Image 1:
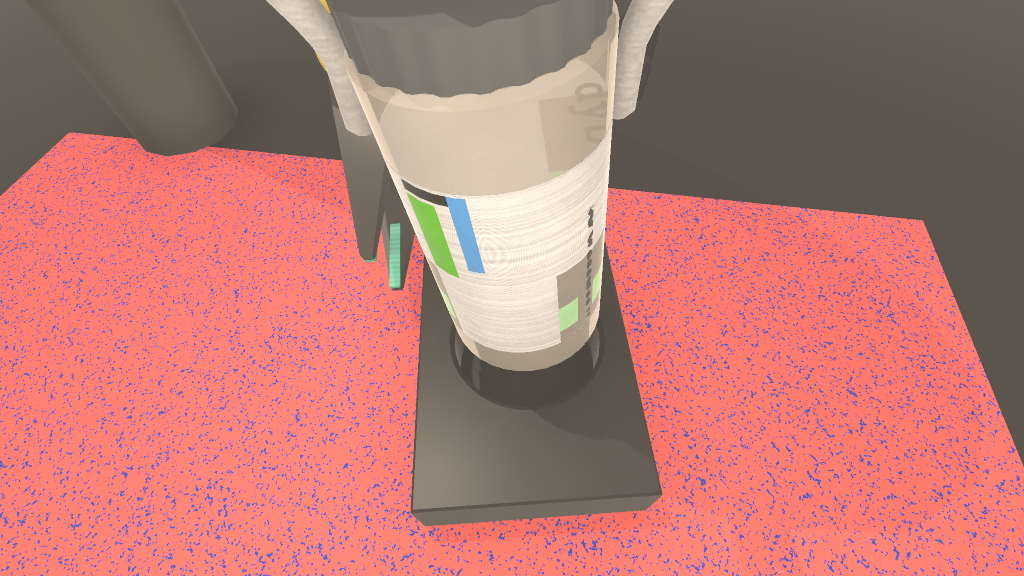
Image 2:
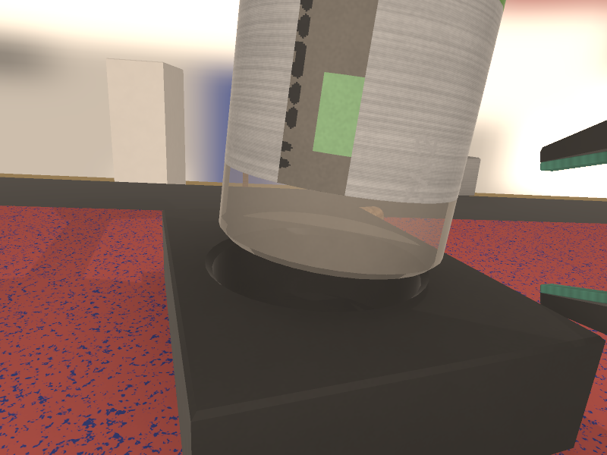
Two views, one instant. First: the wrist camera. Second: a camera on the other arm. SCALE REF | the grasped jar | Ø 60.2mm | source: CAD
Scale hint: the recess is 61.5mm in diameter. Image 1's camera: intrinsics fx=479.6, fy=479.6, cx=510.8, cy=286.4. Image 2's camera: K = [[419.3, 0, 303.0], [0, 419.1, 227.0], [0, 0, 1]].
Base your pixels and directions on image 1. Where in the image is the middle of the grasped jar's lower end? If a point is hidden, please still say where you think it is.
(526, 306)
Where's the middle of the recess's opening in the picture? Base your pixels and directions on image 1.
(526, 335)
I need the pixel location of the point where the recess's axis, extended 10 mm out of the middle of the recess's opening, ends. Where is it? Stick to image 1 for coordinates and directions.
(526, 323)
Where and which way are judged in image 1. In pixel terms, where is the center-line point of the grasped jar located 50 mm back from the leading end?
(512, 226)
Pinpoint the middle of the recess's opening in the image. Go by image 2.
(316, 259)
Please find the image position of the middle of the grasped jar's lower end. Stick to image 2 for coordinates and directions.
(328, 238)
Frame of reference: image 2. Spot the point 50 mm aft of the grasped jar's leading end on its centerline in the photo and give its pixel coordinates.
(361, 45)
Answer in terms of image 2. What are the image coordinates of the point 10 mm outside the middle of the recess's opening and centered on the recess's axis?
(319, 227)
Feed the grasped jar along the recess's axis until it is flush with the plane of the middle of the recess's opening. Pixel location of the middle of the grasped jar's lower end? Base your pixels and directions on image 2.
(326, 270)
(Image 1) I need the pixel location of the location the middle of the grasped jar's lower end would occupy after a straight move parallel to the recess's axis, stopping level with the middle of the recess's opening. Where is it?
(526, 318)
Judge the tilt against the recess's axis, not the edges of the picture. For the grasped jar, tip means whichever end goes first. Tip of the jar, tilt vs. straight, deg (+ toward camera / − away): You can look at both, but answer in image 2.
2°
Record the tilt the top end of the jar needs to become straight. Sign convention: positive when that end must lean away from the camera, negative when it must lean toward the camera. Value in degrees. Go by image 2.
-2°
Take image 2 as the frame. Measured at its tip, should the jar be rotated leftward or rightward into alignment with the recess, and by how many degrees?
Rightward, 5°
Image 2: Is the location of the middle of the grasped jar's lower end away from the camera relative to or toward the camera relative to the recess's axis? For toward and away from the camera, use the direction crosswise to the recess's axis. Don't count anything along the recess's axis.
Toward
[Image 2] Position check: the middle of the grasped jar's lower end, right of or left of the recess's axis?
Right
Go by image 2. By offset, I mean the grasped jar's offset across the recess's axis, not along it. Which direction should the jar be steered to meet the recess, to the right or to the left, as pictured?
It should be steered to the left.
